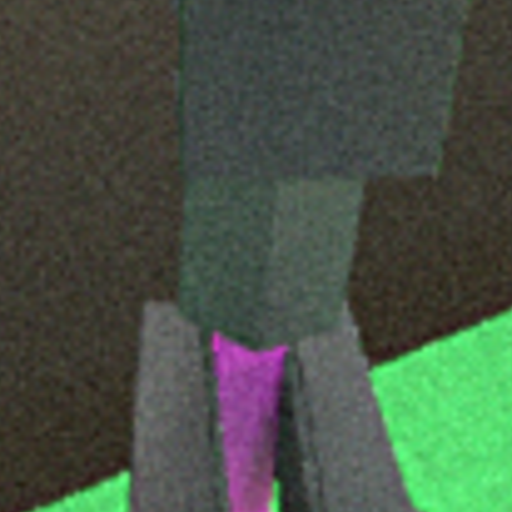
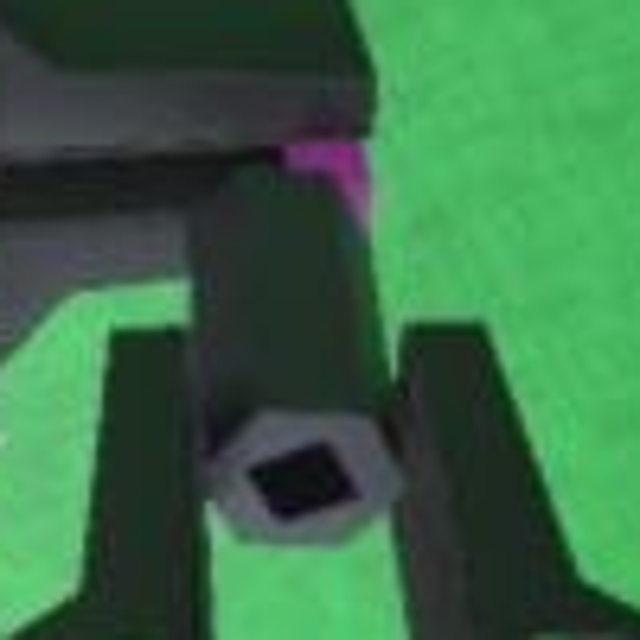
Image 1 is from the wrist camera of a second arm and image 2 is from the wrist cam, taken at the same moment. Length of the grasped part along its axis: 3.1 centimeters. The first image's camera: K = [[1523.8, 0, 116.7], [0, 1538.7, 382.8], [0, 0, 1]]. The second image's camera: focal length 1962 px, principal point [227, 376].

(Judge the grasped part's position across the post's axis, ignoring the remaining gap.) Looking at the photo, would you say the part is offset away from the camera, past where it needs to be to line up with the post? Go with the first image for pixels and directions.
No
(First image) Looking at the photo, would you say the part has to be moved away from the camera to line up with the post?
Yes
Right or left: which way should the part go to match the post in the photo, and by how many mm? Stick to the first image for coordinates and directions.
Left, 0.8 mm
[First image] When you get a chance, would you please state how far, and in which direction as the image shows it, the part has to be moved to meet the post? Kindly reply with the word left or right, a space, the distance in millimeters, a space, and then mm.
left 0.8 mm
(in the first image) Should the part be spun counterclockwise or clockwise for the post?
Clockwise
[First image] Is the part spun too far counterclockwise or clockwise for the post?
Counterclockwise
